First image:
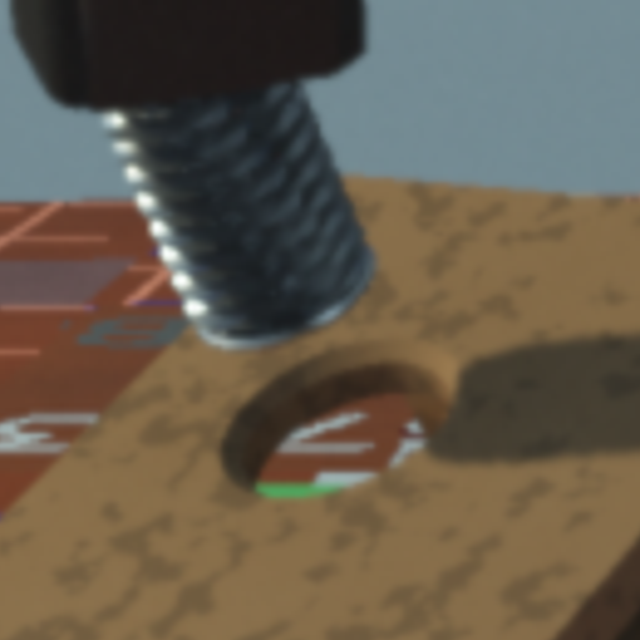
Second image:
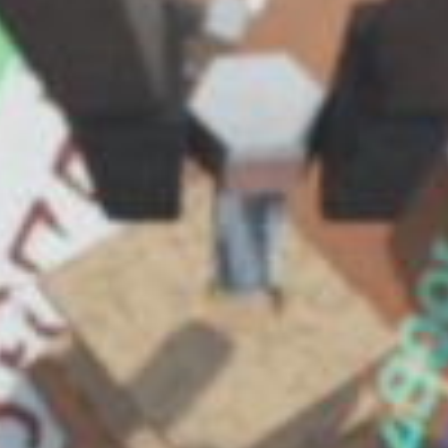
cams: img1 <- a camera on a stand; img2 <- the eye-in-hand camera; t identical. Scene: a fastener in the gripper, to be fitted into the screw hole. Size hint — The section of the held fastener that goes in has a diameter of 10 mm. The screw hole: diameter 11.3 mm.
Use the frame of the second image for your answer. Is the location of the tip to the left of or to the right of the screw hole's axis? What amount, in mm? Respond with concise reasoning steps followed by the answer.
Tip at (242, 272), screw hole at (240, 301)
Gap along the axis ≈ 7.5 mm
Pushed straight in, it lands at (240, 301)
Its miss has a component of 0.5 px to the left
Scale that way ≈ 6.71 px/mm
Offset = 0.5 / 6.71 = 0.1 mm
So: Left, 0.1 mm
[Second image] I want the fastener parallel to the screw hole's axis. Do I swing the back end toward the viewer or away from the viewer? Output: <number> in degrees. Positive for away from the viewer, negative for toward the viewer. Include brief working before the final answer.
If it were straight, the fastener would be seen about 35° from end-on
It's seen about 35° from end-on
Its back end leans 35 - 35 = 0°
So: 0
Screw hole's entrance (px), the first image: (339, 416)
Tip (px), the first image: (286, 298)
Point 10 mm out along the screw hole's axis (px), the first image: (269, 257)
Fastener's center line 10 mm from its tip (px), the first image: (216, 133)
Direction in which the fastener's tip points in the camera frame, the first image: [0.37, 0.82, 0.44]
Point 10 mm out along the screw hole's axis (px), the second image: (244, 262)
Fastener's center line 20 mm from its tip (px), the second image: (250, 182)
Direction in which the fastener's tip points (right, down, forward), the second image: [0.00, 0.47, 0.88]
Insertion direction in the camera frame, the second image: [0.00, 0.48, 0.88]
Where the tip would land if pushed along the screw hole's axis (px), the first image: (339, 417)
